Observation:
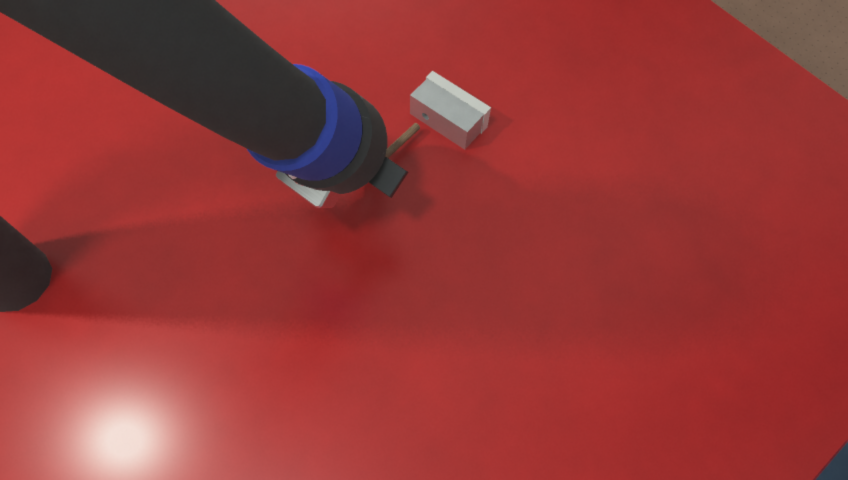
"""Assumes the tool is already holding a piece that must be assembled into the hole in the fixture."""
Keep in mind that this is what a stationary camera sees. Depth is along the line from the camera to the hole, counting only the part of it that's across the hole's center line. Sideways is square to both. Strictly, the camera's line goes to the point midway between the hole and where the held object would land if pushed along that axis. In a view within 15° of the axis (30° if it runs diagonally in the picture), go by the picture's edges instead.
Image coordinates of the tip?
(417, 126)
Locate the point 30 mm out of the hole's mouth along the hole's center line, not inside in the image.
(405, 136)
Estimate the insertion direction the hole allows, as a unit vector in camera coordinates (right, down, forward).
[0.62, -0.70, 0.36]
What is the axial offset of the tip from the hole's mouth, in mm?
13.5 mm
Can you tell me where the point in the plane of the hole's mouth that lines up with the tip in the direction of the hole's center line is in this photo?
(426, 117)
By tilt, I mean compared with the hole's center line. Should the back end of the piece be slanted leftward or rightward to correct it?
It should be slanted rightward.
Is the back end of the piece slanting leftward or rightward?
It slants leftward.
